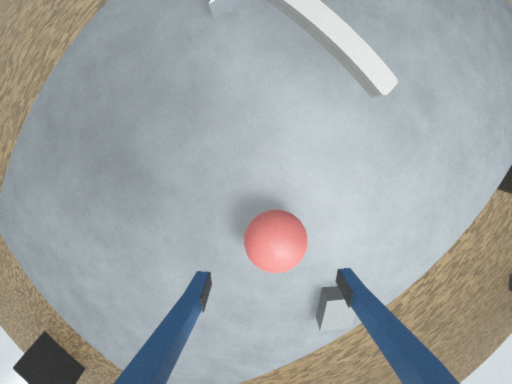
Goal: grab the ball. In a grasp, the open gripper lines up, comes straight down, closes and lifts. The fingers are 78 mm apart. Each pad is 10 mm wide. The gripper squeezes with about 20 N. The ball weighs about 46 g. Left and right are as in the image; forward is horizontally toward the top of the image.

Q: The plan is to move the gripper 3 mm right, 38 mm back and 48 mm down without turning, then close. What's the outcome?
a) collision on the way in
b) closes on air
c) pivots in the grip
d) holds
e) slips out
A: b
